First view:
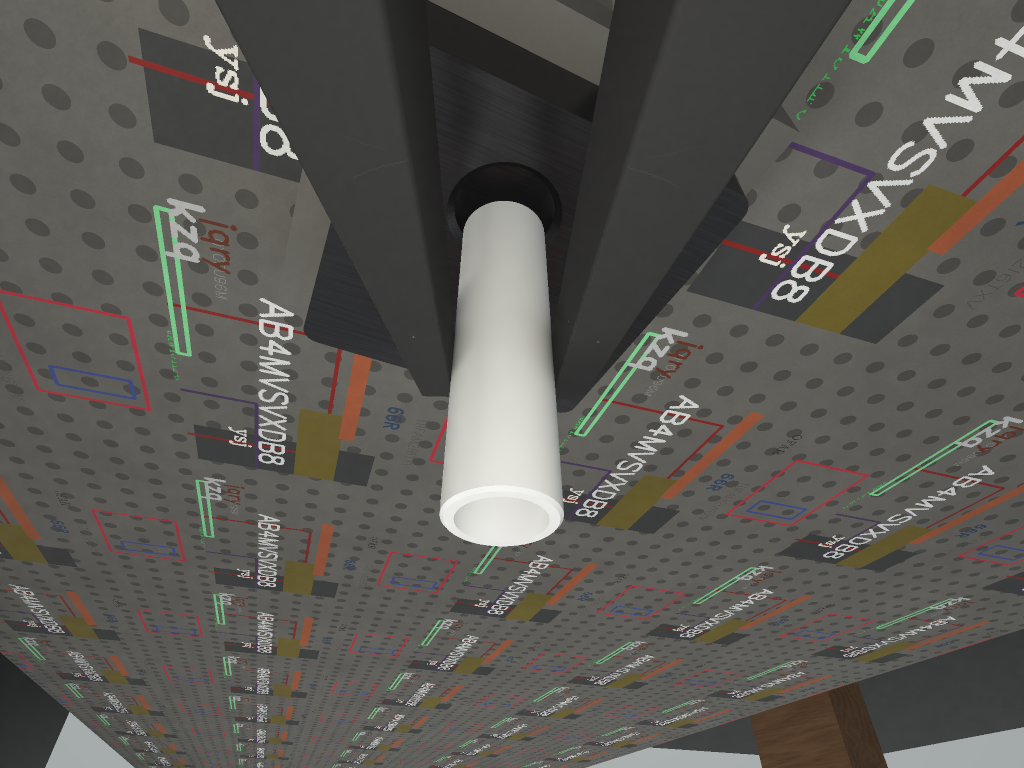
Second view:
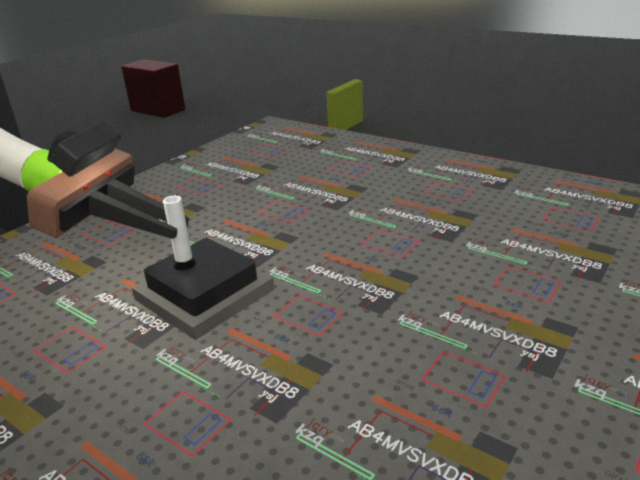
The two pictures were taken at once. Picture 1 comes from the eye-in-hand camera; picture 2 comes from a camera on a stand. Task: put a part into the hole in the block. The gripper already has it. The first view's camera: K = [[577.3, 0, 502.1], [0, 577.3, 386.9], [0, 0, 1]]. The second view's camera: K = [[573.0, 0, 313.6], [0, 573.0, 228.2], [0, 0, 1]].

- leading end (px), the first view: (503, 237)
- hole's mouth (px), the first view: (504, 216)
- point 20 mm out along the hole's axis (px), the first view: (503, 276)
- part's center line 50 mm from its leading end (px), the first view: (502, 437)
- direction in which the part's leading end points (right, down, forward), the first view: [0.01, -0.76, 0.64]
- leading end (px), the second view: (183, 257)
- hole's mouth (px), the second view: (184, 263)
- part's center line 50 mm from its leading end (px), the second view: (174, 212)
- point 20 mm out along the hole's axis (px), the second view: (181, 246)
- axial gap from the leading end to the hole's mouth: 7.2 mm
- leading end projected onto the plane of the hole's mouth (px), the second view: (184, 263)
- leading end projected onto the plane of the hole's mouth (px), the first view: (504, 216)
